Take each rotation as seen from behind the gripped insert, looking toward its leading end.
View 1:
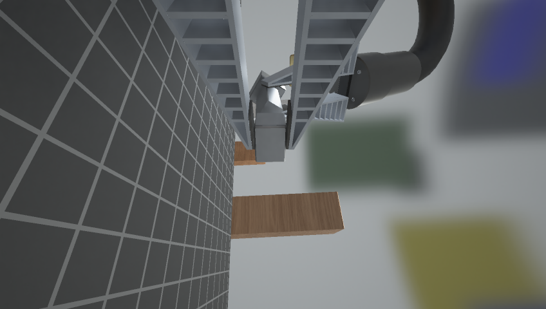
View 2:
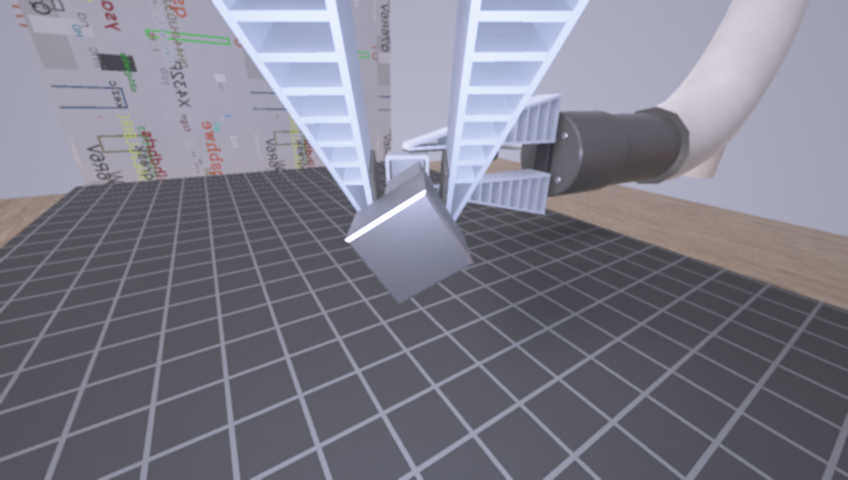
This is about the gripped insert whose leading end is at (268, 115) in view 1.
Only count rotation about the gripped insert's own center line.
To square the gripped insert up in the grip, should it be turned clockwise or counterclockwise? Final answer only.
Clockwise
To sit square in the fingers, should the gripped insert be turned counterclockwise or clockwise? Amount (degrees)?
32° clockwise
